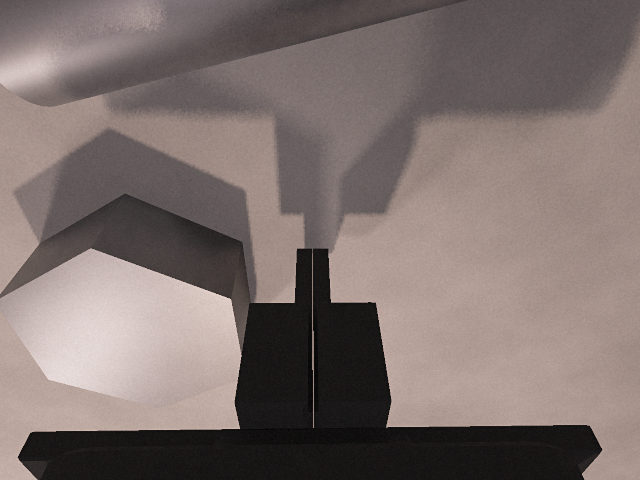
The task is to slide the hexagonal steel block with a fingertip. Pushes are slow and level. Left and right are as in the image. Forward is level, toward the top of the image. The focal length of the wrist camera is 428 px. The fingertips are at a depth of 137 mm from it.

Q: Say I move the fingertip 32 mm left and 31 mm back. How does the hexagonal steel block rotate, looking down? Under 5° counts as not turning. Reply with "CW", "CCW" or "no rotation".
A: CW
